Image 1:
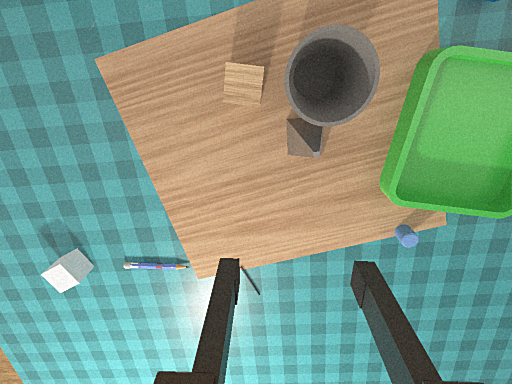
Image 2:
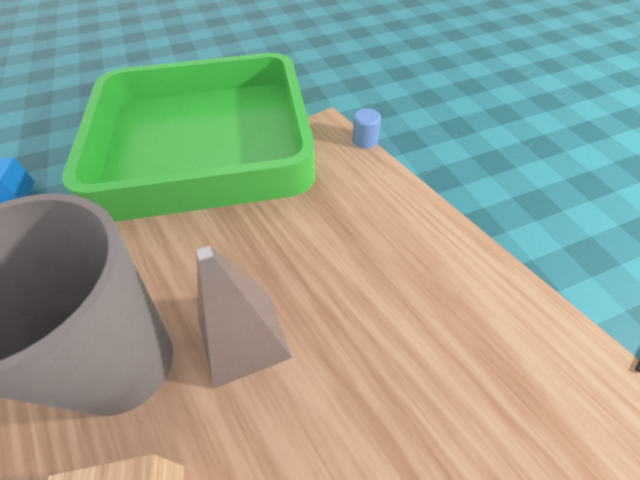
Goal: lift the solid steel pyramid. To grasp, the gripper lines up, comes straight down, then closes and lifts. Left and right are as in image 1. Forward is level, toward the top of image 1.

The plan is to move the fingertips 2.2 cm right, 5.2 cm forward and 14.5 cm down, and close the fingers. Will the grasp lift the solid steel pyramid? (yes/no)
yes

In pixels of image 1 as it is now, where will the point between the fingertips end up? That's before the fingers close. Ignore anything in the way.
(306, 136)

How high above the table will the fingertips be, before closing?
4.4 cm

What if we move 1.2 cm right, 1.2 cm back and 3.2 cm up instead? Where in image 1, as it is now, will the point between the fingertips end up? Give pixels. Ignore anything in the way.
(322, 331)

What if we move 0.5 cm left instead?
(286, 270)
